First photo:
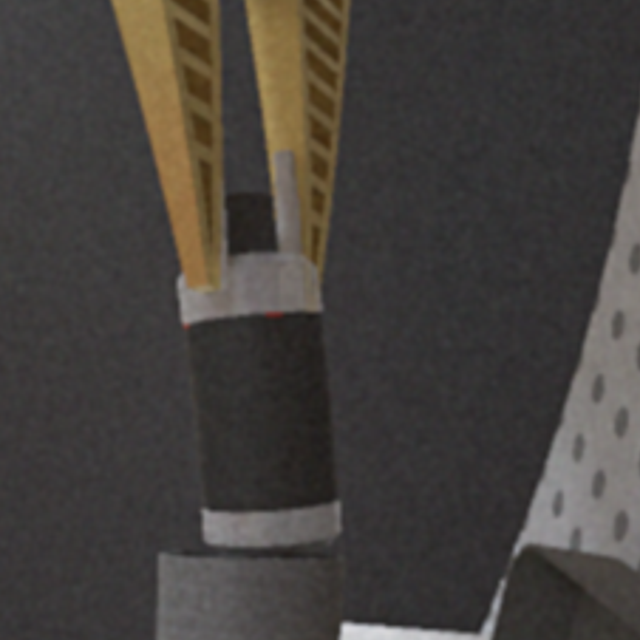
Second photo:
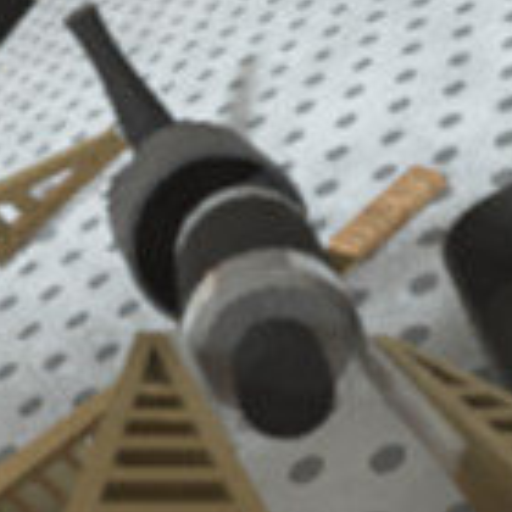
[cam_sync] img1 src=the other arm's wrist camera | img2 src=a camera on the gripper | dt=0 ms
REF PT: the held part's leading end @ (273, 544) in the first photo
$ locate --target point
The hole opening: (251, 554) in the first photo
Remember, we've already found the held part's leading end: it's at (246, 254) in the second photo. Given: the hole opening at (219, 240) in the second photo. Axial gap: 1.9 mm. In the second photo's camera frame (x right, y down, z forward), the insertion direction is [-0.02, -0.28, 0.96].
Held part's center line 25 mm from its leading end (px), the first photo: (262, 409)
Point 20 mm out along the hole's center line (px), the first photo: (252, 445)
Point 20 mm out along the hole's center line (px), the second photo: (246, 274)
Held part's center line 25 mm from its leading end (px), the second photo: (259, 298)
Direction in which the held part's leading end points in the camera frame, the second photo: [0.15, -0.26, 0.95]
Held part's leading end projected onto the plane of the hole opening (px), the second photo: (244, 251)
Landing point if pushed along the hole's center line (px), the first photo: (273, 554)

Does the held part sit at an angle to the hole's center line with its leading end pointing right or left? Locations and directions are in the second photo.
Right

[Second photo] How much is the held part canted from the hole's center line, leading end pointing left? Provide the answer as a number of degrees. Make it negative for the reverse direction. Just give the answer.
-9

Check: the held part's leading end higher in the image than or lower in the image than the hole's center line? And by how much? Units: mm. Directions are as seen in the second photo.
2.1 mm lower

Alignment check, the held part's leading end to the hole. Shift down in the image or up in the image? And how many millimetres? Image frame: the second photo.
2.1 mm up

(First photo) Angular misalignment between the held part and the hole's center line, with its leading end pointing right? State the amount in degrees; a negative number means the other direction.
+5

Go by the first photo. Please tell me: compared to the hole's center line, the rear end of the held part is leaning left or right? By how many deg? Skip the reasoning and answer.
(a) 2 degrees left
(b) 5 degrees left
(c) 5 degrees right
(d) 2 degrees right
b

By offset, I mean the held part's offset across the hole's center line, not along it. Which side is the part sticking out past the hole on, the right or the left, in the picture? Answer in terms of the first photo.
right
